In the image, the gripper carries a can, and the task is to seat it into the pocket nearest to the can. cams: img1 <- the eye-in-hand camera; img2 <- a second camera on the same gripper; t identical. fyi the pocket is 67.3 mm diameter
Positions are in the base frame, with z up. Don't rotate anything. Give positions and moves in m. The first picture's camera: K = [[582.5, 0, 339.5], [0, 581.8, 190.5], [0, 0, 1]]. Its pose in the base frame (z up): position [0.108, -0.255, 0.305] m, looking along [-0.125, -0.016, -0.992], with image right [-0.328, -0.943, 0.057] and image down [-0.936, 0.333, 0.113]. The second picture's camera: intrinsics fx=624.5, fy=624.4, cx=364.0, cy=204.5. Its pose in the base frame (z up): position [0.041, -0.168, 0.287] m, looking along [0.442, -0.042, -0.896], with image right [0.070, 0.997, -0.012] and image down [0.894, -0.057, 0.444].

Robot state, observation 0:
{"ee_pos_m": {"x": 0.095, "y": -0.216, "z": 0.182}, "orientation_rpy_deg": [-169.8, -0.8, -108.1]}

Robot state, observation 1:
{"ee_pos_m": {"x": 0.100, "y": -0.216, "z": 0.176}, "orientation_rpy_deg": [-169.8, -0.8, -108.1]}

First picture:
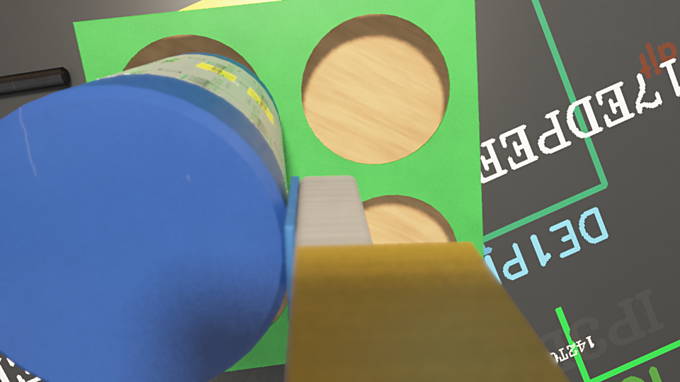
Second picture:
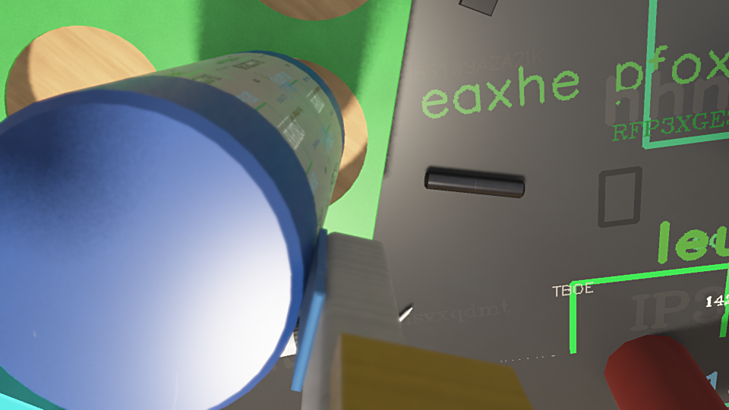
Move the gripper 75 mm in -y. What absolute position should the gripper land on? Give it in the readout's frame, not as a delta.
{"x": 0.100, "y": -0.291, "z": 0.176}
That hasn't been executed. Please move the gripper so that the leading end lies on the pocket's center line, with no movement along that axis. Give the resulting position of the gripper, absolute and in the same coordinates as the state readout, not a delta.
{"x": 0.106, "y": -0.210, "z": 0.177}
